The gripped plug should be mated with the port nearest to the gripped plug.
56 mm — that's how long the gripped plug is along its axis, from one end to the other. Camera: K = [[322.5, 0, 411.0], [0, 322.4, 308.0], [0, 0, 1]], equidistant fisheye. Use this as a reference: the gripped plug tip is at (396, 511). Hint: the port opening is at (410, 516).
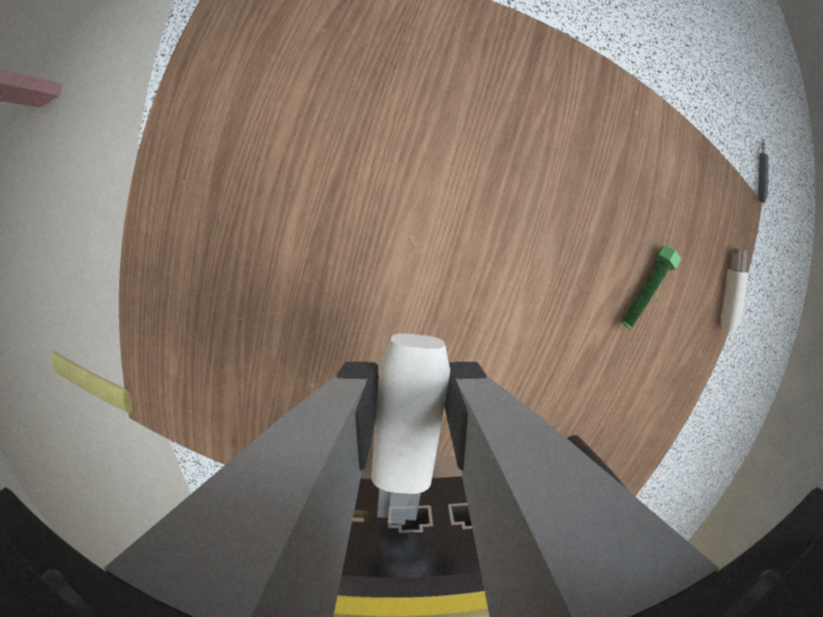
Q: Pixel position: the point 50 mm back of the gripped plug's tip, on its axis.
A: (414, 365)
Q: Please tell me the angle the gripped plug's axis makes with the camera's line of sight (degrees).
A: 44 degrees
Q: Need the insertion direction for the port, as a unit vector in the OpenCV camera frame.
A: [-0.01, 0.96, 0.27]
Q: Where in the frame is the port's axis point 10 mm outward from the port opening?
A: (410, 497)
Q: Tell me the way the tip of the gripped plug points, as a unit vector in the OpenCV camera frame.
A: [-0.11, 0.98, 0.18]
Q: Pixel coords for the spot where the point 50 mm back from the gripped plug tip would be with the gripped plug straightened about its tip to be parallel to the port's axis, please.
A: (392, 372)
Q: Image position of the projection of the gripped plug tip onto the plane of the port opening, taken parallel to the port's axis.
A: (397, 522)
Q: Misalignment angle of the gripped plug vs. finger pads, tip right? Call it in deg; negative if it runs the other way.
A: -6
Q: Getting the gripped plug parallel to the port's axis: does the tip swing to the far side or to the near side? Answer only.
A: far side
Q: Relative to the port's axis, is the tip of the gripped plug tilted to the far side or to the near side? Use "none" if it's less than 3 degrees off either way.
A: near side
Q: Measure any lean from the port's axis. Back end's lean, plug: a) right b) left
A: a
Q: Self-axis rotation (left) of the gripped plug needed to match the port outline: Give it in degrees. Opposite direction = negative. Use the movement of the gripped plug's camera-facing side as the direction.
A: -2
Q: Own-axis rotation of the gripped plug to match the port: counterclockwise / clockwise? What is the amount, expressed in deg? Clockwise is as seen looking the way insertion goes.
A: counterclockwise, 2 degrees
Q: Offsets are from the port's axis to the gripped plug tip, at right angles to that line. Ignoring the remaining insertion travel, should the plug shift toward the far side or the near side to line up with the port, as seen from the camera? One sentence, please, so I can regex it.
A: It should shift toward the far side.
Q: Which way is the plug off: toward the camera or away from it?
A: Toward the camera, 2 mm.
